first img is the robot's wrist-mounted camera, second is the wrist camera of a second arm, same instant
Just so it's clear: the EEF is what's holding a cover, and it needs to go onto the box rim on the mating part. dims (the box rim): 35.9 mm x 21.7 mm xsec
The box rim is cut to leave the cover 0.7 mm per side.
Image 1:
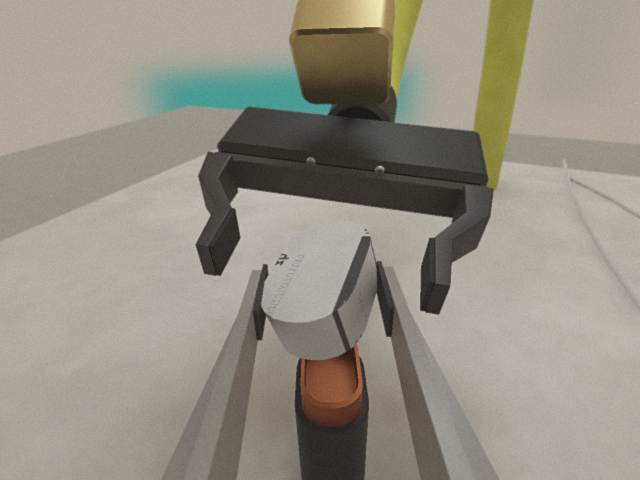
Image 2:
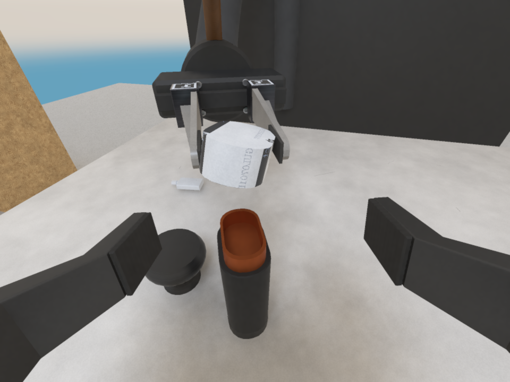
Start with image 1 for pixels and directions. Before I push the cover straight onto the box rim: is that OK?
No. Tilt the cover's rear end 13 degrees right and 7 degrees away from the camera, pivoting on its bottom. Twist it 21 degrees counterclockwise, as seen from its rear end. Shift the cover 6.3 mm away from the camera. Then guide it straight on.

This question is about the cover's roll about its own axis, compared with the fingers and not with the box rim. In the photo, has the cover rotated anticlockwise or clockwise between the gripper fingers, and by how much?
It has rotated 20° clockwise between the fingers.

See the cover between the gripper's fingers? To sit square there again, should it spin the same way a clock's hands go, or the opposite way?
It should spin the opposite way to a clock's hands, by 20°.

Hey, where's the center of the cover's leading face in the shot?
(330, 302)

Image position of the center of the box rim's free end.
(330, 365)

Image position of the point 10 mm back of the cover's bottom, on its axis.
(322, 279)

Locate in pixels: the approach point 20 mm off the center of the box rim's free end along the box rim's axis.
(330, 324)

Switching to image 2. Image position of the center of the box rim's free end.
(241, 231)

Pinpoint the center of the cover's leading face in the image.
(236, 167)

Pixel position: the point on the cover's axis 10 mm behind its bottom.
(240, 146)

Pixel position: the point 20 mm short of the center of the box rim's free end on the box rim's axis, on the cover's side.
(240, 201)

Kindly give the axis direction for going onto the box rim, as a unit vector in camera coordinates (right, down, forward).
[0.01, 0.80, 0.60]

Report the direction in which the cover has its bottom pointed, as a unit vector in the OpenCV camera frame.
[-0.20, 0.87, 0.45]

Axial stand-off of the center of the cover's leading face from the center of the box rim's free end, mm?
34.8 mm

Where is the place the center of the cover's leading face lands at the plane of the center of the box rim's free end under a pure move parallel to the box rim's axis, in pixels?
(240, 222)

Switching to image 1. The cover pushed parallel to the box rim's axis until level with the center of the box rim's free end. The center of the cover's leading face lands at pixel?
(331, 379)

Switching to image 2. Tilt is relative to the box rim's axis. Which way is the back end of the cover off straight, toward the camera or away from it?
Away from the camera, by 8°.

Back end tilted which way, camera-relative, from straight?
Away from the camera.
